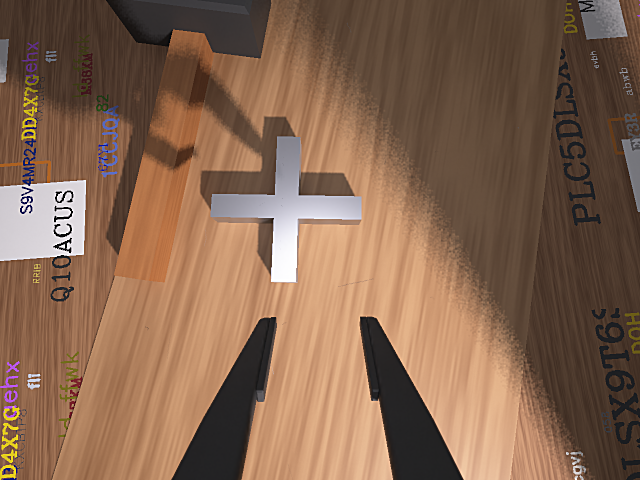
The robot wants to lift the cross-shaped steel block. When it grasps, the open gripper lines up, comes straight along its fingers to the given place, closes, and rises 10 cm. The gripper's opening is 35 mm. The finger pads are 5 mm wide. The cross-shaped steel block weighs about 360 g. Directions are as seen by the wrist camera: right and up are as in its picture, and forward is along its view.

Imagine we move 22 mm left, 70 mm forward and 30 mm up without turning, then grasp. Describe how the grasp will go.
The fingers miss it, and close on air.

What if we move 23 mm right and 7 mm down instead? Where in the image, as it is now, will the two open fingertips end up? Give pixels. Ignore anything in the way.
(330, 338) and (413, 338)

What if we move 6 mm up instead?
(276, 306) and (359, 306)

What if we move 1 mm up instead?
(276, 318) and (359, 317)
